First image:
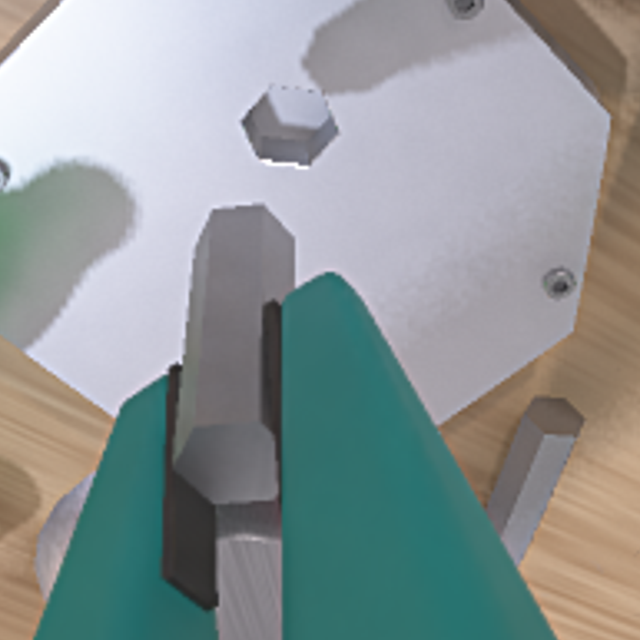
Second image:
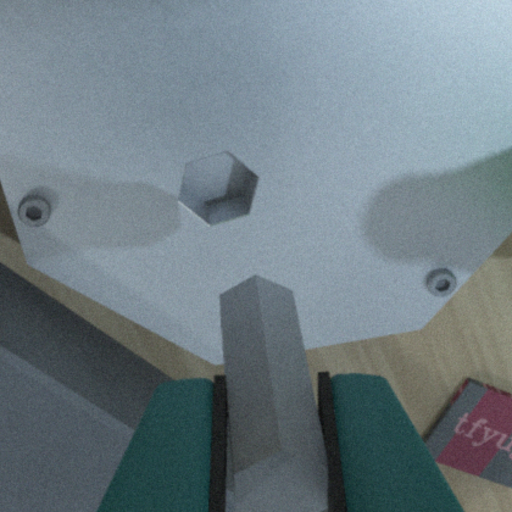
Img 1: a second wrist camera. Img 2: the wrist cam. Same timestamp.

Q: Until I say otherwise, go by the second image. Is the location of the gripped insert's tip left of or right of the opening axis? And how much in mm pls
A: Right, 4.0 mm
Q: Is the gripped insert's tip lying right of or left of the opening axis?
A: Right
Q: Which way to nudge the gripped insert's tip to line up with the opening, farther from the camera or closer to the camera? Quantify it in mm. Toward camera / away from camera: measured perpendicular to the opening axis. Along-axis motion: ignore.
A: Closer, 5.2 mm
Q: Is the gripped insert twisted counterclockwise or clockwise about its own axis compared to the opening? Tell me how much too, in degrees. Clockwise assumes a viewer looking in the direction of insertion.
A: Counterclockwise, 15.1 deg
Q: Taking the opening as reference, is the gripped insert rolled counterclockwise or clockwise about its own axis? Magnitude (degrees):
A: Counterclockwise, 15.1 deg
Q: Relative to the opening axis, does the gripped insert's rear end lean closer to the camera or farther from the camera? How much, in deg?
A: 0.0 deg
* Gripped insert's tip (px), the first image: (244, 243)
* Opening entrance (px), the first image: (290, 127)
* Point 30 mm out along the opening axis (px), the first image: (292, 232)
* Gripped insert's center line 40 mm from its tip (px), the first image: (235, 456)
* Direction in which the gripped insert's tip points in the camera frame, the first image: [0.01, -0.53, 0.85]
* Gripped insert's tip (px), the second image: (256, 310)
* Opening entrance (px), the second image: (218, 189)
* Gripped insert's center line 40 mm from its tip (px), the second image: (281, 485)
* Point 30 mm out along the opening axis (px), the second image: (226, 271)
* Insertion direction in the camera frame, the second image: [-0.11, -0.51, 0.86]
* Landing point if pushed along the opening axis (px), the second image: (242, 211)
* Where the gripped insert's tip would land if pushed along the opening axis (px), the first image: (249, 120)
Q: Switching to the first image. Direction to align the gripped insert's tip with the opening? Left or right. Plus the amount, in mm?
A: Right, 6.5 mm
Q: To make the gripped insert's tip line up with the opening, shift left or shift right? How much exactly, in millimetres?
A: Right, 6.5 mm
